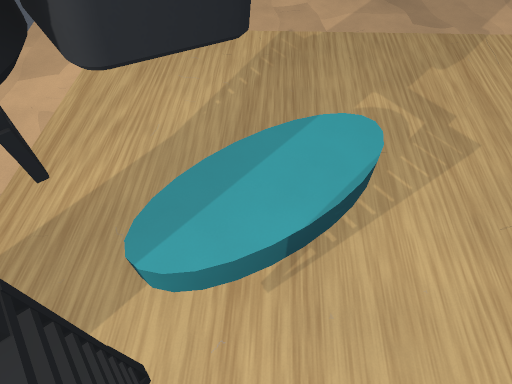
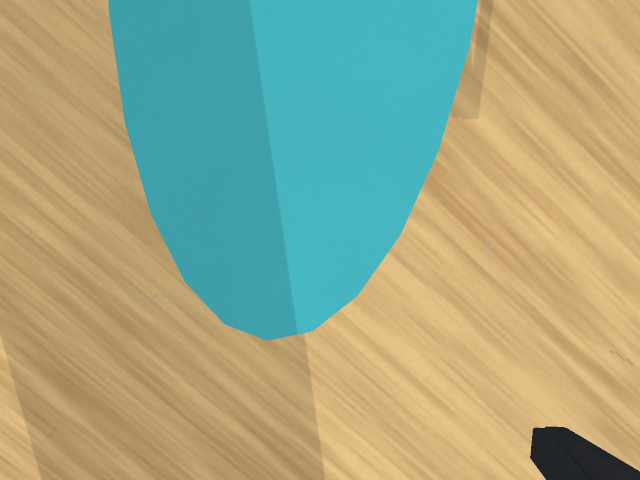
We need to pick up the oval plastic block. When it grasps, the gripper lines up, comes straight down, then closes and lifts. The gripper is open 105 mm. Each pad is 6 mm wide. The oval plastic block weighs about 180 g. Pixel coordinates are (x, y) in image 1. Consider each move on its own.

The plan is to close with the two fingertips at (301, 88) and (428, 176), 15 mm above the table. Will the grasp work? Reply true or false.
false

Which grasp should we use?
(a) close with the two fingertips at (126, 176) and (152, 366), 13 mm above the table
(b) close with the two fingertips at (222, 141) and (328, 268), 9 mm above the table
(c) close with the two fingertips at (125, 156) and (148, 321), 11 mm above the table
(b)

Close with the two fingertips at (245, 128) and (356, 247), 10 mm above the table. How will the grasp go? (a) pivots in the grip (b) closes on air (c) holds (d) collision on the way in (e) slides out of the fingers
c

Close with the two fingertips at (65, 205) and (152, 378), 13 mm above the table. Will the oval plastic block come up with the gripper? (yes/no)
no

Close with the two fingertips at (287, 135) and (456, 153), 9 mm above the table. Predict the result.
A finger hits the oval plastic block on the way in.

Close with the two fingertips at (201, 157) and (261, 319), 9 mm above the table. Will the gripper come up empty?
No.

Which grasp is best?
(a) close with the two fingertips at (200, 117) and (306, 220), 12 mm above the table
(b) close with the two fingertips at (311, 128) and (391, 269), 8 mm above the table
(b)

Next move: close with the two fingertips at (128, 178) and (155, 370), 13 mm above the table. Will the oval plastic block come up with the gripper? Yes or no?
No
